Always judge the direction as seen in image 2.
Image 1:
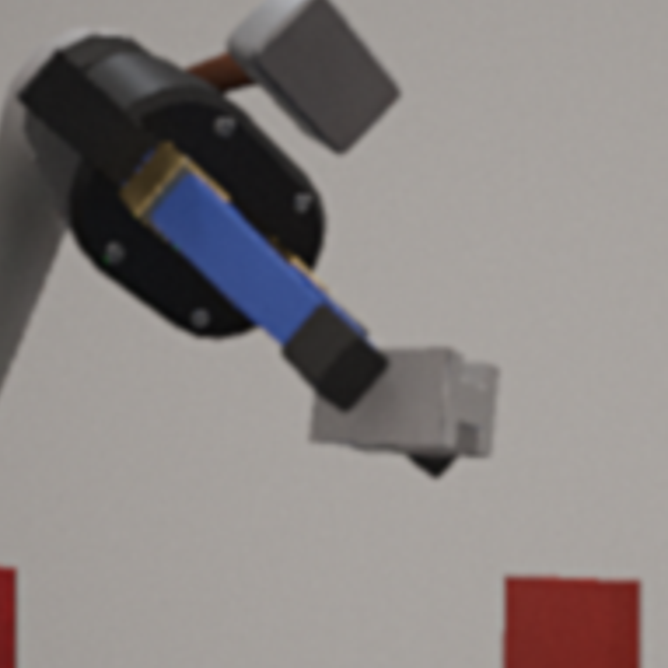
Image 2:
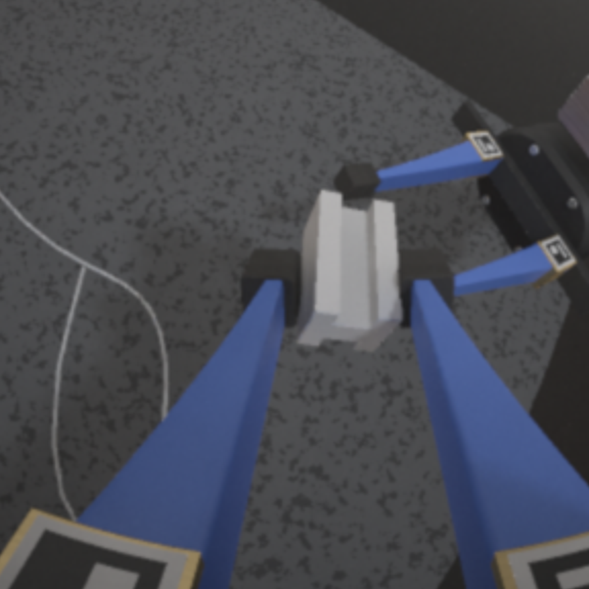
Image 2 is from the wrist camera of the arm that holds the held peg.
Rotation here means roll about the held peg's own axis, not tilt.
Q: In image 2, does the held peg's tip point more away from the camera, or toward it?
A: Away

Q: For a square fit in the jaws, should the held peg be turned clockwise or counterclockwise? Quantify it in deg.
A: Counterclockwise, 16°
